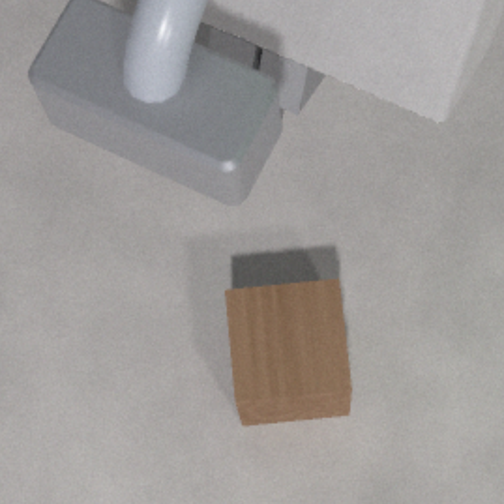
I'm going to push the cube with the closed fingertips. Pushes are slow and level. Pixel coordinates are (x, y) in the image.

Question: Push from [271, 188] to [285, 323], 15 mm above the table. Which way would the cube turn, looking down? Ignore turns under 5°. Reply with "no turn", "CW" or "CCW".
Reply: no turn
